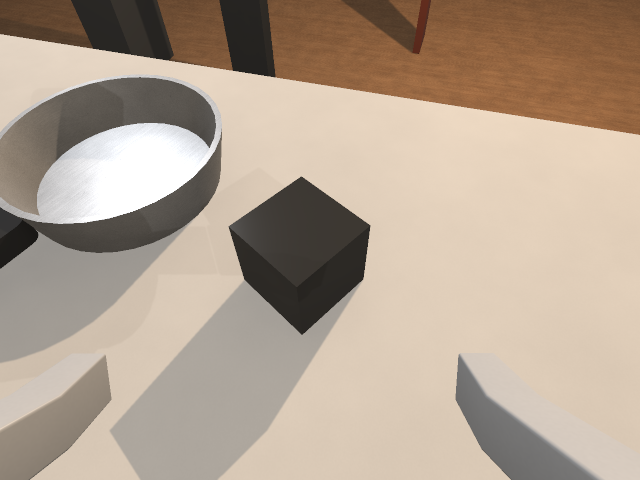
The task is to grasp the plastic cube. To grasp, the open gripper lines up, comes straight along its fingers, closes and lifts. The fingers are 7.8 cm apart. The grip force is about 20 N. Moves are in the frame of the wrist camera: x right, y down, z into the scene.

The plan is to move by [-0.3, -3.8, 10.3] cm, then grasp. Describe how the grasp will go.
It's held firmly, and lifts cleanly.

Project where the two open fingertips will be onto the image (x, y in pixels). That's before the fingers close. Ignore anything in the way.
[213, 224] and [377, 223]

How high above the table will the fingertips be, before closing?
3.2 cm

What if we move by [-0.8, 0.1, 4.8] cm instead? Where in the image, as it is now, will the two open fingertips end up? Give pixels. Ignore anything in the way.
[158, 333] and [387, 332]

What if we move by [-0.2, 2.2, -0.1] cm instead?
[97, 478] and [448, 479]

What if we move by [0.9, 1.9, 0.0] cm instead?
[147, 463] and [496, 464]

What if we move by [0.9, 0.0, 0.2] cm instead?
[153, 374] and [493, 374]

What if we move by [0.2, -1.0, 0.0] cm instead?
[117, 333] and [465, 332]
